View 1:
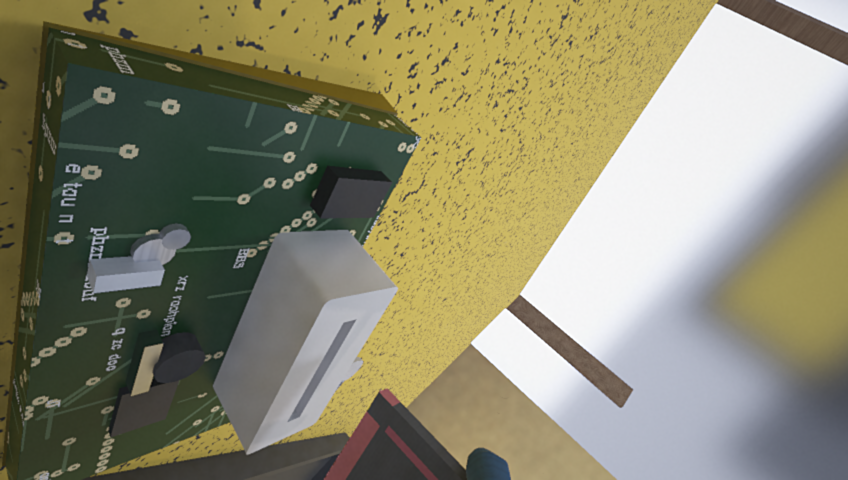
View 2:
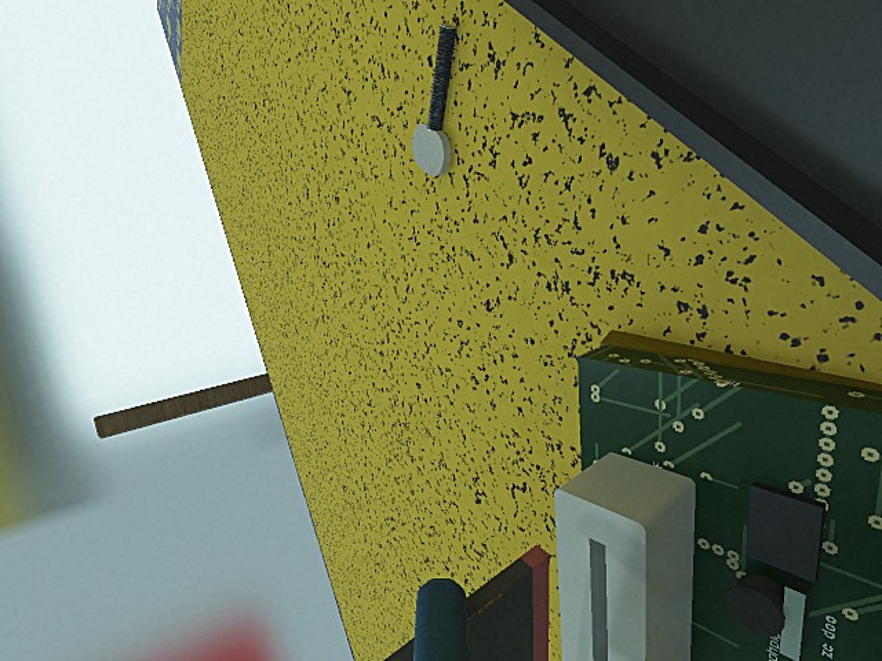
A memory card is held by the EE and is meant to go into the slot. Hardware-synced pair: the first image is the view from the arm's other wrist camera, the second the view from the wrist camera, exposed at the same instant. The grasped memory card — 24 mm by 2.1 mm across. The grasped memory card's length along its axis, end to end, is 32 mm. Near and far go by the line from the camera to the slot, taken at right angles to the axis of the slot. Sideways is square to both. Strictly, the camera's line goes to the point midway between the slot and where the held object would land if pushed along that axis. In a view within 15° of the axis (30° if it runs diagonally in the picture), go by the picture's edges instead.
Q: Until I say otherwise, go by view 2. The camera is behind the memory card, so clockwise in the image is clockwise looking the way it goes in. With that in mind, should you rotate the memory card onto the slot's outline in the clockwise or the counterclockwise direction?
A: Rotate it in the counterclockwise direction.
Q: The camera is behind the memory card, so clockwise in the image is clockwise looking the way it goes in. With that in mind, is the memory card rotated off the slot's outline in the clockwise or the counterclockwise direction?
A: It's rotated off in the clockwise direction.
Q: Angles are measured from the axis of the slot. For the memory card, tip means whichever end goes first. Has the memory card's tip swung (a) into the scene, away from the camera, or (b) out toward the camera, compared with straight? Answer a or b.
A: b
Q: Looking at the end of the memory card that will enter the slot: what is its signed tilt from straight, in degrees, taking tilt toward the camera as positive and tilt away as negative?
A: 7°
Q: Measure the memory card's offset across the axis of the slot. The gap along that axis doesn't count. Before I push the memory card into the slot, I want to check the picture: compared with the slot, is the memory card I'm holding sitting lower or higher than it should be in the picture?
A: higher
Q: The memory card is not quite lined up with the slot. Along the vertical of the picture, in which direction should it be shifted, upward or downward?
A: Downward
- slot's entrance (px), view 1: (319, 374)
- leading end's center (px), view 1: (346, 446)
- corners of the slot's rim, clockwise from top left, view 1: (343, 322), (356, 319), (299, 417), (286, 422)
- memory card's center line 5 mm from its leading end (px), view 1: (367, 471)
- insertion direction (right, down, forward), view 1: [-0.62, -0.64, 0.46]
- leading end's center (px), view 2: (543, 615)
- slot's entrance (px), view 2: (599, 615)
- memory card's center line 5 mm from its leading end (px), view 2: (516, 639)
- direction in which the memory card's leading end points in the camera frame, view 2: [0.79, -0.32, 0.52]
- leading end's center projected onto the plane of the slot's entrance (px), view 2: (588, 574)
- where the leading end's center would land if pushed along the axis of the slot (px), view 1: (314, 394)
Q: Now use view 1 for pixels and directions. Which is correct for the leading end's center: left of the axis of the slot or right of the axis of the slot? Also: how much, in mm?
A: left, 2.3 mm
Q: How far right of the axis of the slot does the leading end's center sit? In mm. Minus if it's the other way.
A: -2.3
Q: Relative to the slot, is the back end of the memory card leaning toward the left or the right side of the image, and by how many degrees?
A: Toward the right side, 7 degrees
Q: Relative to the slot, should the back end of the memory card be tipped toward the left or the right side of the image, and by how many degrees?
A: Toward the left side, 7 degrees
